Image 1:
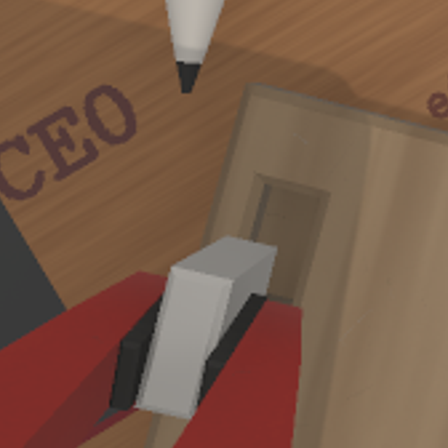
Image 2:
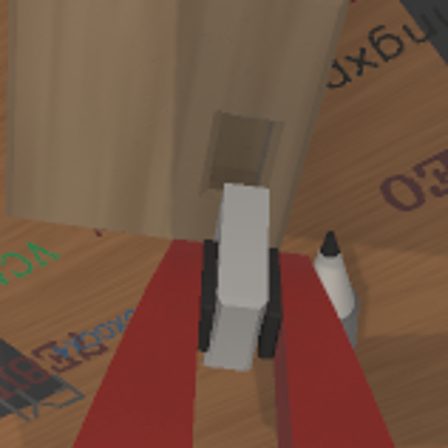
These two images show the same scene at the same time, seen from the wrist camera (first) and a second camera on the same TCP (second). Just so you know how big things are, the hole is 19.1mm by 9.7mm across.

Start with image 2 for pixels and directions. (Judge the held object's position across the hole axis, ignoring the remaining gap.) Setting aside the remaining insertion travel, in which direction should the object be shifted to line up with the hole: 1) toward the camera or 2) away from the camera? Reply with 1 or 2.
2
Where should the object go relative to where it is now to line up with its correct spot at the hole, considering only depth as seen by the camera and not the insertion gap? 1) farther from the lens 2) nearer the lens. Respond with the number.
1
